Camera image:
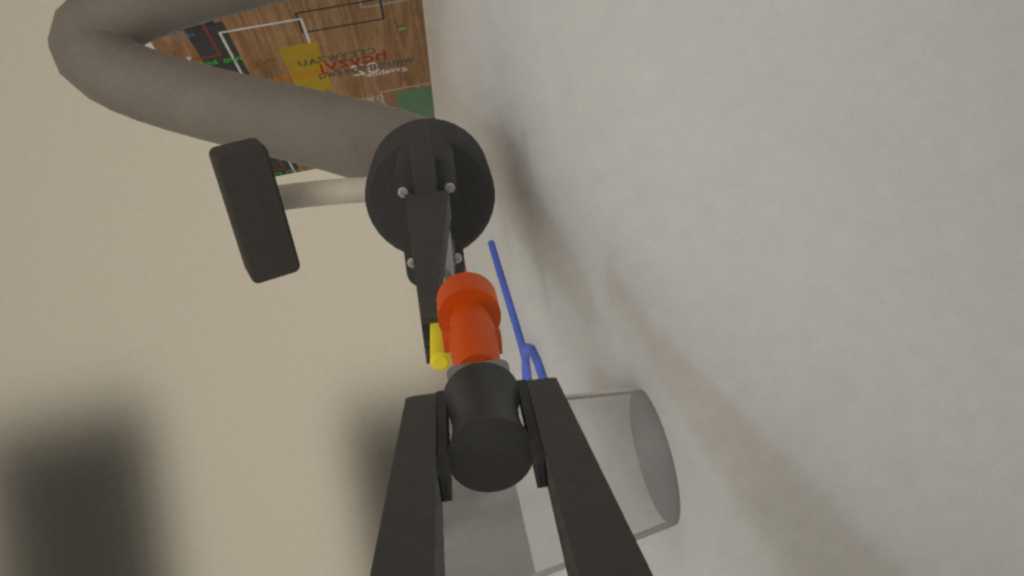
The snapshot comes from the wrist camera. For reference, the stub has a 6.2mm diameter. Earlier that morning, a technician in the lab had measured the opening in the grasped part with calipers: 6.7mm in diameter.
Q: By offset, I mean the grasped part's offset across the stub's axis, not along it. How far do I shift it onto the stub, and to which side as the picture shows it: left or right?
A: 9.0 mm to the left

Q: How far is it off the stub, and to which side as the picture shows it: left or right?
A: 9.0 mm to the right

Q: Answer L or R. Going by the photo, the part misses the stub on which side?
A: R

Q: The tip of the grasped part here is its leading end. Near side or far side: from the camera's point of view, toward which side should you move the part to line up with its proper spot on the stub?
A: Far side

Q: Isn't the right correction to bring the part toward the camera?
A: No

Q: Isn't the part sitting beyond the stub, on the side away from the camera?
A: No
